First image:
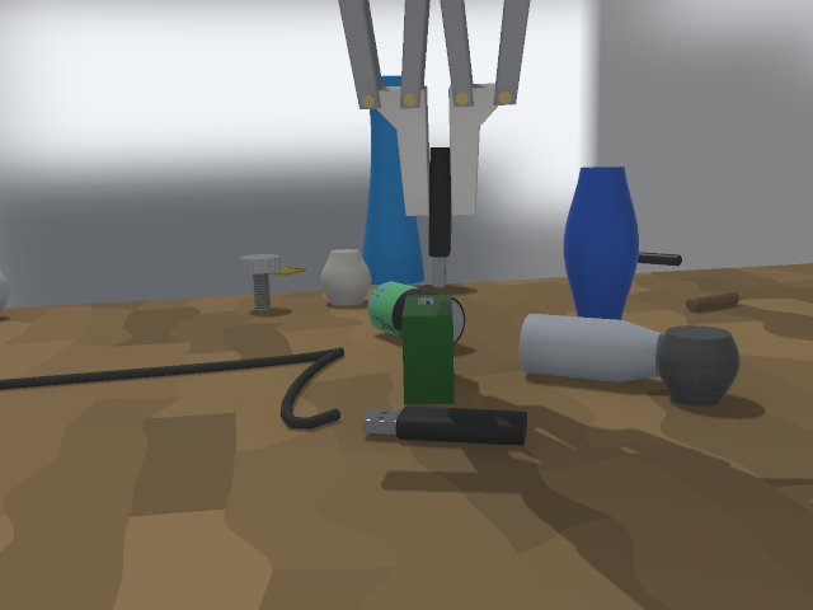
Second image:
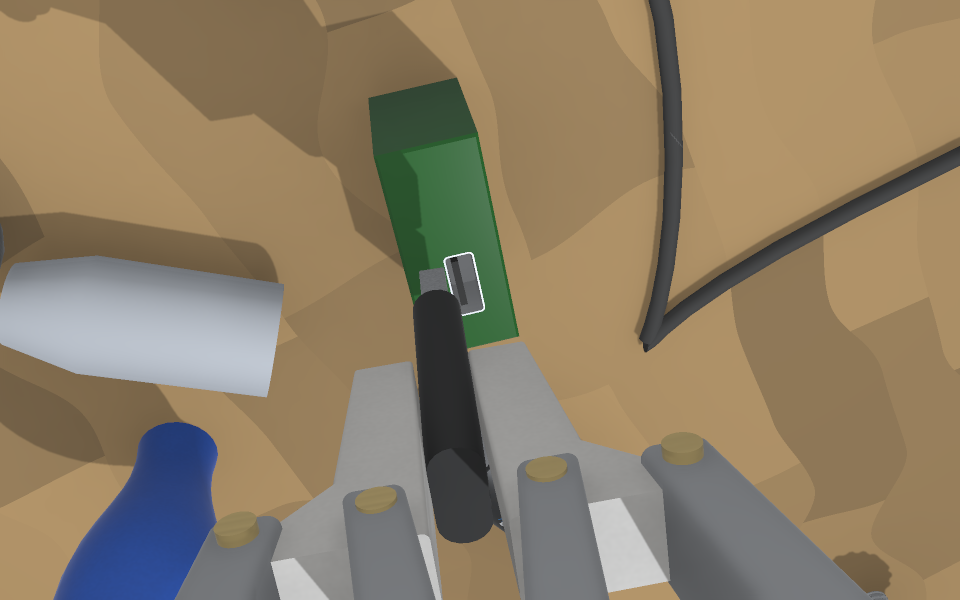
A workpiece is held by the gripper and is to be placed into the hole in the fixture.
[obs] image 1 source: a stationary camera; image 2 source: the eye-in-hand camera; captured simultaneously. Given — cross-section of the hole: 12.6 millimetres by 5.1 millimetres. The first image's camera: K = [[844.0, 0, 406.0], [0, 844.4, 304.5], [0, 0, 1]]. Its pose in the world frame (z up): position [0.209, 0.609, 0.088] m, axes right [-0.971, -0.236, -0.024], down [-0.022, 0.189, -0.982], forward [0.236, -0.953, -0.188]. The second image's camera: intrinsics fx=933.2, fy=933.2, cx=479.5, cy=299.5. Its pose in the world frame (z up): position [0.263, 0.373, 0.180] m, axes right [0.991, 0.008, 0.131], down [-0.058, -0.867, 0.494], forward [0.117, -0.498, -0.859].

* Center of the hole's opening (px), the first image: (425, 301)
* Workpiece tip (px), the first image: (439, 285)
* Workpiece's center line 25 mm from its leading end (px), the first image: (440, 221)
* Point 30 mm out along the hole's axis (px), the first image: (424, 225)
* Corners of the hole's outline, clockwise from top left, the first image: (419, 298), (432, 298), (431, 304), (418, 304)
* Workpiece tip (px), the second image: (436, 297)
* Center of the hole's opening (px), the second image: (464, 284)
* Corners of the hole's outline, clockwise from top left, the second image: (444, 258), (471, 252), (484, 309), (458, 315)
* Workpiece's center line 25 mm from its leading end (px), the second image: (445, 376)
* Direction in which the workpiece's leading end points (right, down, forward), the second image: [-0.10, -0.50, 0.86]
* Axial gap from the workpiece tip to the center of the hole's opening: 7 mm
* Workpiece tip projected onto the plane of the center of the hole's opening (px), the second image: (432, 279)
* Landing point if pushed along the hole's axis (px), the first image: (439, 302)
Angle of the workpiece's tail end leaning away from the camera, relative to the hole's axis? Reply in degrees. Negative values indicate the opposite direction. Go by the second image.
0
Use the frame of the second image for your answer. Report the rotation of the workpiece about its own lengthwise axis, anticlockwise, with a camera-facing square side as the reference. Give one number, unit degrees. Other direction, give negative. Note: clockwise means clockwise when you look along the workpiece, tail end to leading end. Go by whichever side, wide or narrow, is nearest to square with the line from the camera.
2
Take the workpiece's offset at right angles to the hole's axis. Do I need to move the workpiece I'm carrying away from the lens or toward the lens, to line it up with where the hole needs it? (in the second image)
I need to move it away from the lens.
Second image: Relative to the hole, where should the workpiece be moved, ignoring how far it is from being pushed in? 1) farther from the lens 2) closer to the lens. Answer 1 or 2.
1
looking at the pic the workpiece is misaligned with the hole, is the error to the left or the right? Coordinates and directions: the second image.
to the left
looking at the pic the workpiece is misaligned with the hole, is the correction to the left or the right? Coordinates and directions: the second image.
to the right
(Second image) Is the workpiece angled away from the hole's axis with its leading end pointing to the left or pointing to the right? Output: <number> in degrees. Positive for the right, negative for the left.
2
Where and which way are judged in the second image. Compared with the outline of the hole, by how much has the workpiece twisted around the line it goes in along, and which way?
Clockwise, 4°.
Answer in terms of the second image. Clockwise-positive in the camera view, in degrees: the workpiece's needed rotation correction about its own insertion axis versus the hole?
-4°
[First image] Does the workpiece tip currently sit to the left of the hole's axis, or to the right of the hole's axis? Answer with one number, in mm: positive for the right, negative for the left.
6
